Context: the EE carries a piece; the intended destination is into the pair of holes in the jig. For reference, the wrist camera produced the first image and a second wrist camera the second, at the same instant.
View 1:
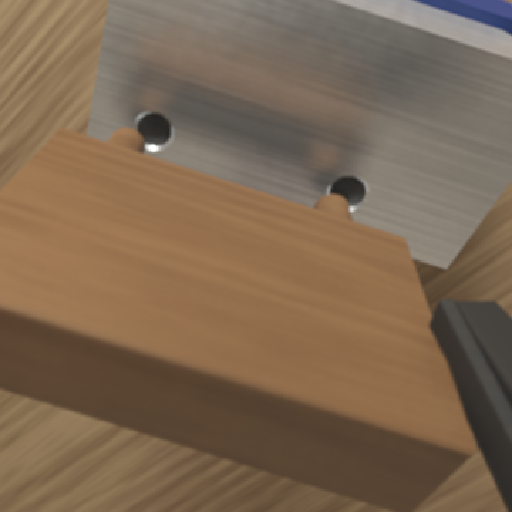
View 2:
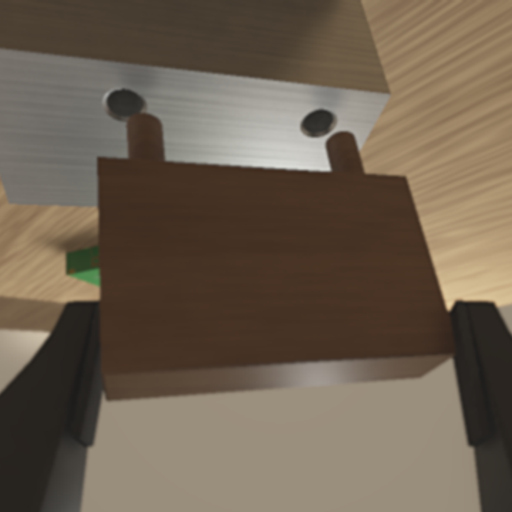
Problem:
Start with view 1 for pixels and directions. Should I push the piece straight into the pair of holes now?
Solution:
Not yet. Shift the piece 3.8 mm to the right and 0.7 mm toward the viewer. Then guide it straight in.

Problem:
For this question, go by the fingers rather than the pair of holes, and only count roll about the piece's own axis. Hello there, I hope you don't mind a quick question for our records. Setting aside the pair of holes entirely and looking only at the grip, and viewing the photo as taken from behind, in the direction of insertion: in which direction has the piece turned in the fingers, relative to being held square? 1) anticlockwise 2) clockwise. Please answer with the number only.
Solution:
2
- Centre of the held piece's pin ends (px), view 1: [230, 175]
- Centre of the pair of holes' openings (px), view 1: [250, 162]
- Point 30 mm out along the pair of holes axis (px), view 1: [239, 243]
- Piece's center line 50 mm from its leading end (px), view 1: [191, 362]
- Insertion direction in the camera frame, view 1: [0.15, -0.53, 0.83]
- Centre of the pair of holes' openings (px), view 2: [227, 115]
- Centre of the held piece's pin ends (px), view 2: [247, 132]
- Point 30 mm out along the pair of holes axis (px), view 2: [244, 227]
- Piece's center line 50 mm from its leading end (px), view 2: [283, 342]
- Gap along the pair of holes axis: 6.0 mm
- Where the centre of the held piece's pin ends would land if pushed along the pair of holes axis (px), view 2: [244, 112]
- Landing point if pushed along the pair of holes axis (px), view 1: [233, 162]
